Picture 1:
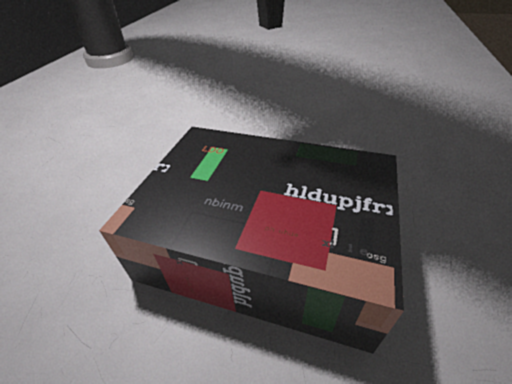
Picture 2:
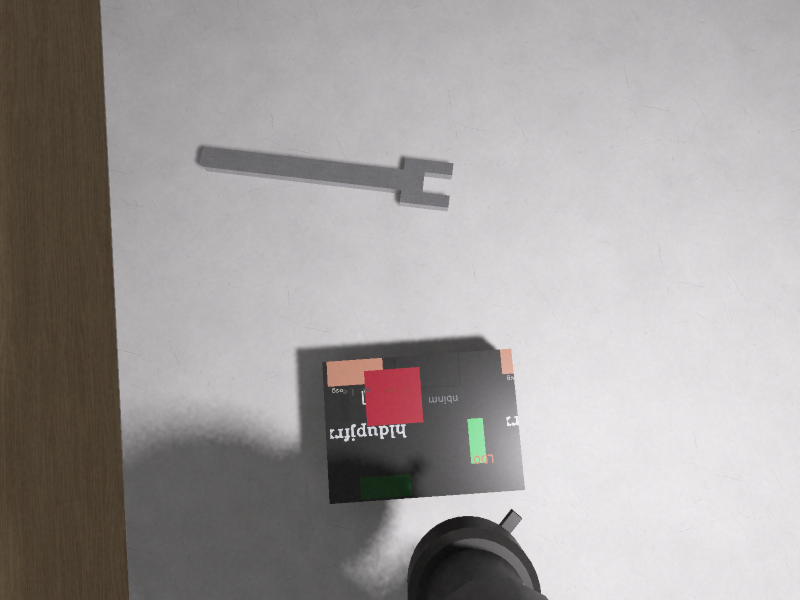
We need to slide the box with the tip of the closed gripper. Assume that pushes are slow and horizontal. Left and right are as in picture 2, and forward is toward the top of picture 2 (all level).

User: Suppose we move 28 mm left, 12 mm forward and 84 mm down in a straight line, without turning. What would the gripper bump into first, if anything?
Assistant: Nothing
